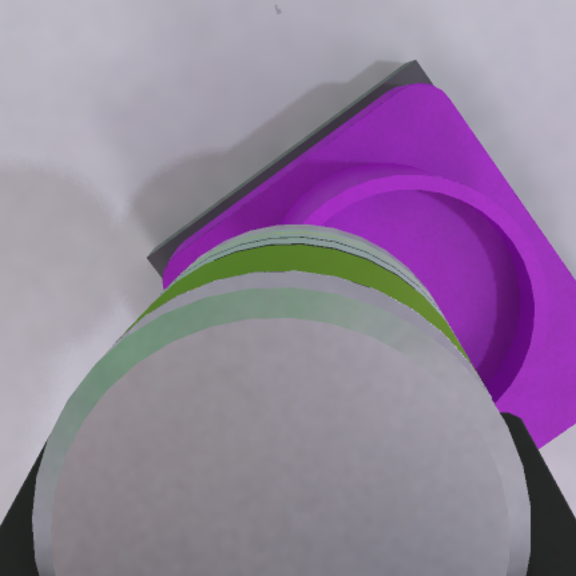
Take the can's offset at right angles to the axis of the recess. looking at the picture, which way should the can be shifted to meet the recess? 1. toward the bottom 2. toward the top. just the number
1
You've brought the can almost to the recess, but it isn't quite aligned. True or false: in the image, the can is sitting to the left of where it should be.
True
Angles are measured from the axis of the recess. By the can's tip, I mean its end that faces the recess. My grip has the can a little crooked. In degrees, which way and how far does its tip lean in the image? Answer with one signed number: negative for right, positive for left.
-3°
